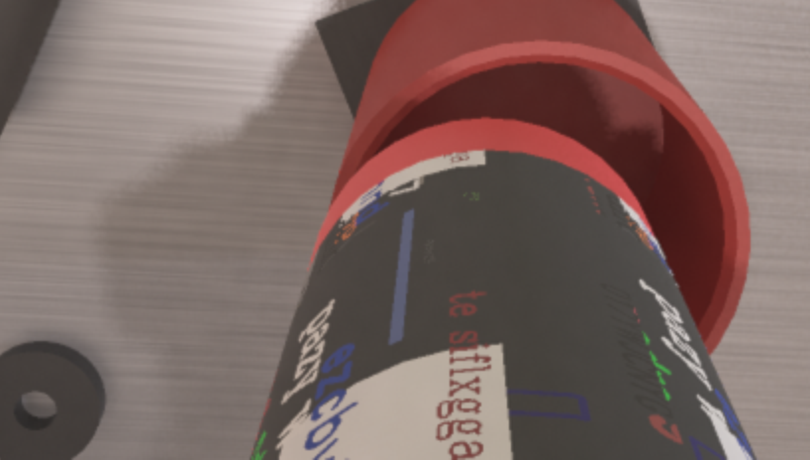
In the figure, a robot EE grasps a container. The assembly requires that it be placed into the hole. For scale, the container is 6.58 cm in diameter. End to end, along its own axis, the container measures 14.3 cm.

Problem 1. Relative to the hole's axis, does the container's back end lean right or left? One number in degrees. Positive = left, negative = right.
0
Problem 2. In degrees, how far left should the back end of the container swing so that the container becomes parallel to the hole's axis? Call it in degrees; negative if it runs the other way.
0
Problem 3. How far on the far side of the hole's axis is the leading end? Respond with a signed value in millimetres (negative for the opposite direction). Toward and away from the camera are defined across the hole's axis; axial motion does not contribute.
2.0
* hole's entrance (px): [538, 248]
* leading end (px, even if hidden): [485, 281]
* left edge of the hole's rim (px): [350, 270]
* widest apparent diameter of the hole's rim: 378 px
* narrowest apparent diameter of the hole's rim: 353 px
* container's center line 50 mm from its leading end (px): [495, 438]
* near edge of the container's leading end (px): [466, 126]
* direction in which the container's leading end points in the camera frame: [-0.02, -0.17, 0.98]
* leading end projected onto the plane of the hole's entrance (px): [484, 264]
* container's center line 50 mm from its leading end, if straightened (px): [494, 439]
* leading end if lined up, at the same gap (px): [541, 264]
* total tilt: 0°
